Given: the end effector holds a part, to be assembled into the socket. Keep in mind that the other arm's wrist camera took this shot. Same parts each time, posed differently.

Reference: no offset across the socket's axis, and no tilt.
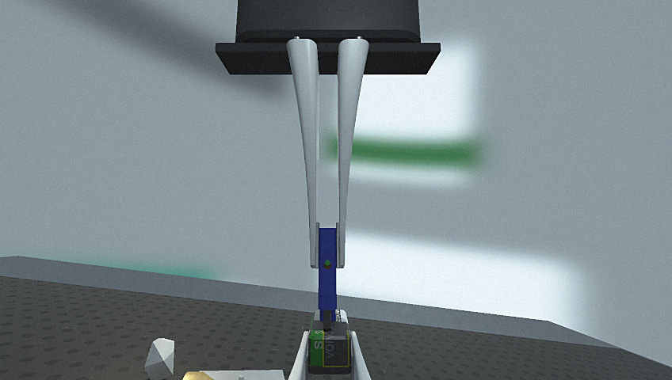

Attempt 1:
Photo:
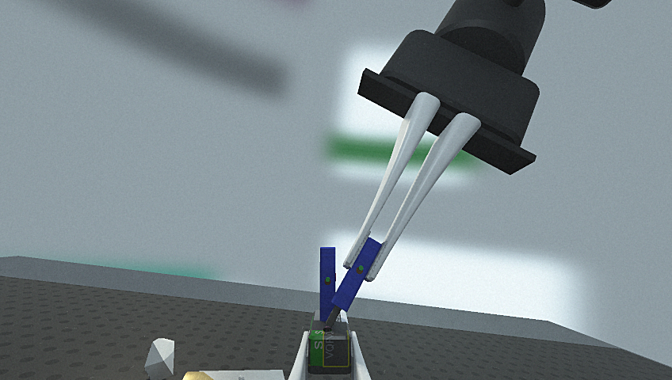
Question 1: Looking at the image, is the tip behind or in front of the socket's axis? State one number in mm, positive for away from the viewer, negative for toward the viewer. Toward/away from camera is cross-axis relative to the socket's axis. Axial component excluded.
+2.0
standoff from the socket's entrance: 1.4 mm

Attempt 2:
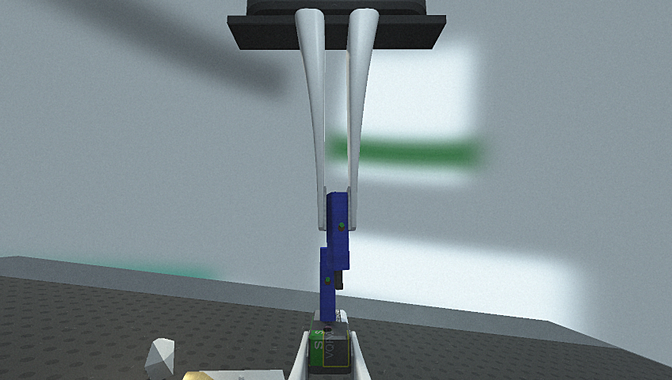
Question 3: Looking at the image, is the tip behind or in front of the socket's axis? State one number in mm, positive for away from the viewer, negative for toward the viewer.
-0.3
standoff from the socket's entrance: 19.7 mm

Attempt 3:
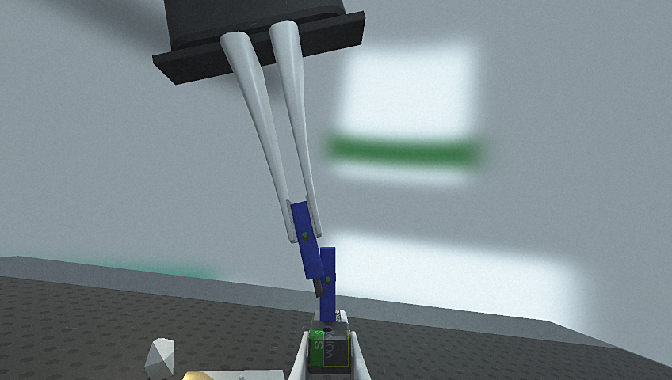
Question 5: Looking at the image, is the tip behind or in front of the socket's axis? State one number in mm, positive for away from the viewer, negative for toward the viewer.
+2.2
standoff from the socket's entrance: 15.7 mm

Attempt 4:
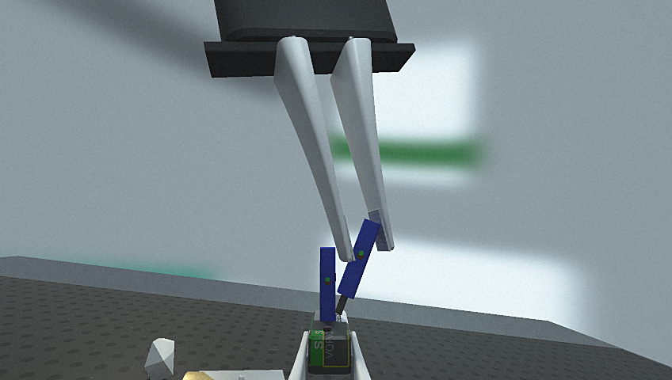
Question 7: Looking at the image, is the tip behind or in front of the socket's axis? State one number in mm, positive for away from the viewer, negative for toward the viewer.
+1.1
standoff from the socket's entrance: 7.8 mm

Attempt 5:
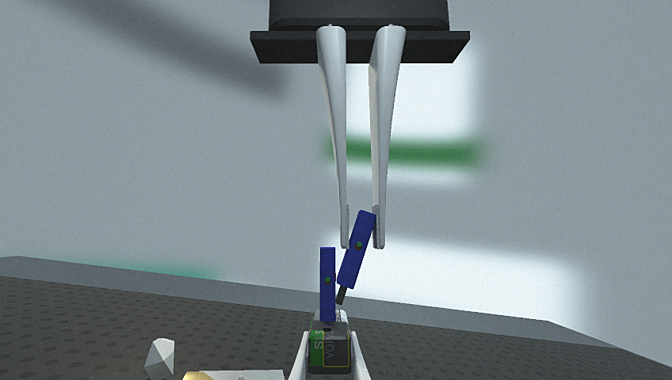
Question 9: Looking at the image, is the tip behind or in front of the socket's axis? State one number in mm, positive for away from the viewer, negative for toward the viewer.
+2.7
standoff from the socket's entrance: 12.0 mm

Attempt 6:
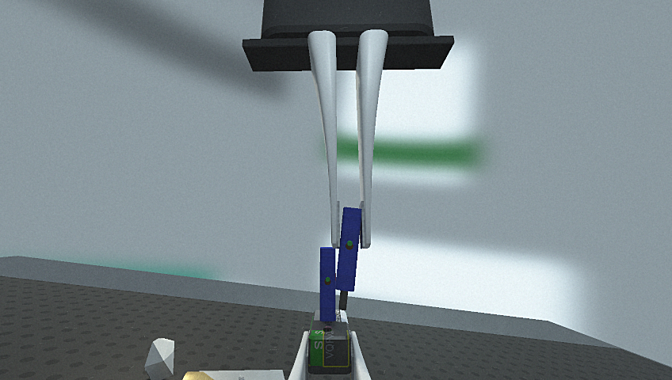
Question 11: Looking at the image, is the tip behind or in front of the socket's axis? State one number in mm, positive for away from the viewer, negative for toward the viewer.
-4.7
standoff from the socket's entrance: 11.3 mm

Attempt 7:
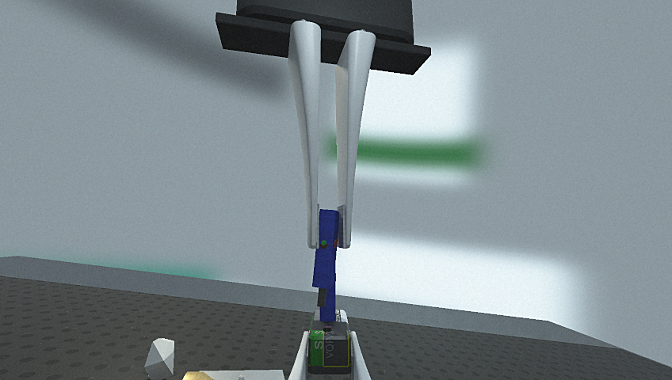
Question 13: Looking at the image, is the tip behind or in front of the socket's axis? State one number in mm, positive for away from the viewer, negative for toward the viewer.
+2.2
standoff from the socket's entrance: 10.8 mm
